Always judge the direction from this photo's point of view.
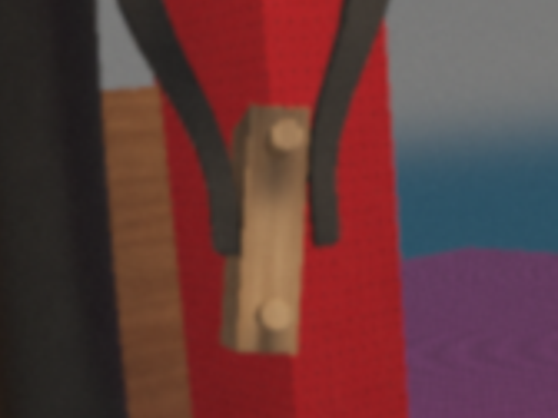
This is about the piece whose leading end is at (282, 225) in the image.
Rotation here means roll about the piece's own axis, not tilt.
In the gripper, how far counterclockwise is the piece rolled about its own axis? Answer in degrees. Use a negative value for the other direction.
-9
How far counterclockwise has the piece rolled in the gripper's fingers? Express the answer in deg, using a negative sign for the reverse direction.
-9
